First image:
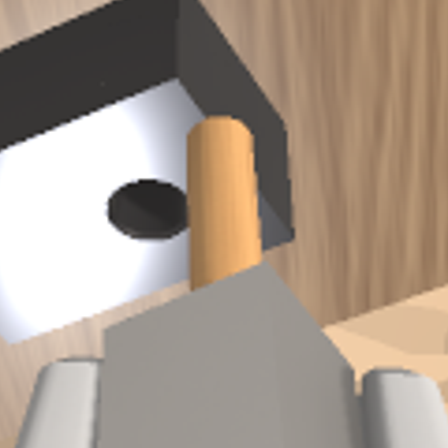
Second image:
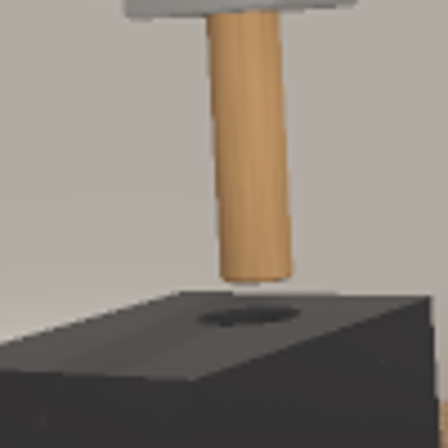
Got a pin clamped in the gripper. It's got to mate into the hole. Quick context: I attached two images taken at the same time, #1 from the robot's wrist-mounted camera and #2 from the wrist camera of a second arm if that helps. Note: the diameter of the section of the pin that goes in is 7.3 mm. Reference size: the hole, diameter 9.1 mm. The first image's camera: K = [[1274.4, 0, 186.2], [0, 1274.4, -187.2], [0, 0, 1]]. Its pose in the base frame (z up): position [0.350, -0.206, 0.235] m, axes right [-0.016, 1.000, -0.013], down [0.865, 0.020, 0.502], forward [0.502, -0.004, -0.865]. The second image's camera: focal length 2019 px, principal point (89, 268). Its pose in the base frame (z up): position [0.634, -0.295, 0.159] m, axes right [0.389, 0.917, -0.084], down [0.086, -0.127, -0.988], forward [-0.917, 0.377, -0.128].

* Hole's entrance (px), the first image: (149, 210)
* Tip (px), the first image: (218, 139)
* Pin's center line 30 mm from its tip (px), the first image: (231, 373)
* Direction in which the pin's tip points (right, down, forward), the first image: [-0.02, -0.49, 0.87]
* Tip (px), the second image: (257, 279)
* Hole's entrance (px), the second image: (248, 316)
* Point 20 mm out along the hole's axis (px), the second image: (232, 103)
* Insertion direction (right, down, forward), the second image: [0.08, 0.99, 0.13]
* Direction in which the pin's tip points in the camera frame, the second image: [0.06, 0.99, 0.10]
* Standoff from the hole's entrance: 0.13 cm
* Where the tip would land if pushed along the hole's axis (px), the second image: (257, 292)
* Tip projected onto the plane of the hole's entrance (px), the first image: (218, 131)
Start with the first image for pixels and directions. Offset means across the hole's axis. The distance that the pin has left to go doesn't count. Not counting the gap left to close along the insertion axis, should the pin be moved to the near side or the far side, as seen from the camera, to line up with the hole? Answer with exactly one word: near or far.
far
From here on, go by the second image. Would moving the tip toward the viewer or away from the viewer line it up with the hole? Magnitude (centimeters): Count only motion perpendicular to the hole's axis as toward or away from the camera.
Toward, 1.50 cm
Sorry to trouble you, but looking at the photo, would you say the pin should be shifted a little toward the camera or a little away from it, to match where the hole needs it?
toward
